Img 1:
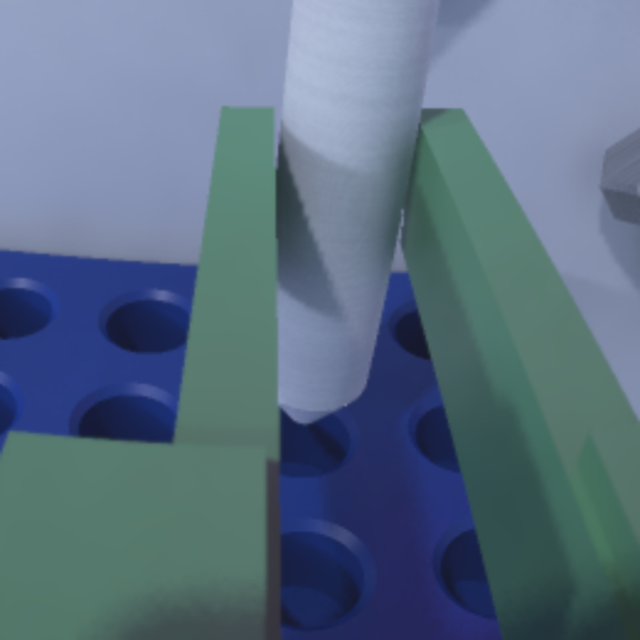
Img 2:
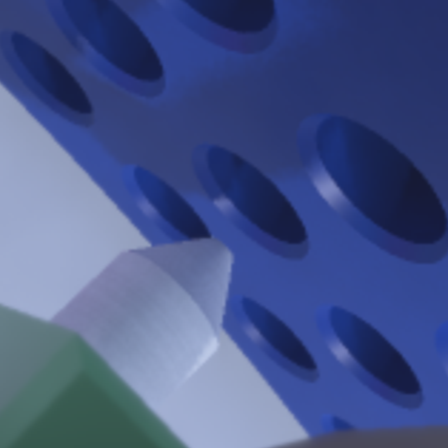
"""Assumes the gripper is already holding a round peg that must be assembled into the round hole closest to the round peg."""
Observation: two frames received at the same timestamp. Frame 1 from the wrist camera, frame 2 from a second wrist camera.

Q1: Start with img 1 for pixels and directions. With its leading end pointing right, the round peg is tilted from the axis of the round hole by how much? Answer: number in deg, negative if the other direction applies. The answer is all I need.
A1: -2.1

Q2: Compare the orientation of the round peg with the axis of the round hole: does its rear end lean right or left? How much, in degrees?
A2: Right, 2.1 degrees

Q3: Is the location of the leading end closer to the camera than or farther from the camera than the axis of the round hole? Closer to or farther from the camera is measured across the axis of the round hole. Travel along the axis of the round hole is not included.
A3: Closer

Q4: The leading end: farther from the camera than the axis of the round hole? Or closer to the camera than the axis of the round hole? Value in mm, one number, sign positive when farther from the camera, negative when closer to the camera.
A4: -5.4
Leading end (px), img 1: (304, 415)
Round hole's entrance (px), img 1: (299, 432)
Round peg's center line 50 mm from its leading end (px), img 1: (339, 194)
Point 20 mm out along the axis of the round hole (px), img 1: (307, 361)
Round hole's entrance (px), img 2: (249, 202)
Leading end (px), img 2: (221, 249)
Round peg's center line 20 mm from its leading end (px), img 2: (131, 338)
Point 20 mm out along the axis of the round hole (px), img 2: (167, 288)
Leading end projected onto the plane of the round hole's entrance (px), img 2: (265, 201)
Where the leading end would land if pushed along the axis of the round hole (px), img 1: (299, 452)

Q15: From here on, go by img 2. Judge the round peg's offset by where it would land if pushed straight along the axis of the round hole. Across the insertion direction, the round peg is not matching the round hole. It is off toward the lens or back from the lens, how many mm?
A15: Toward the lens, 5.1 mm.

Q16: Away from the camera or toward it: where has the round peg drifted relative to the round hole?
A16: Toward it
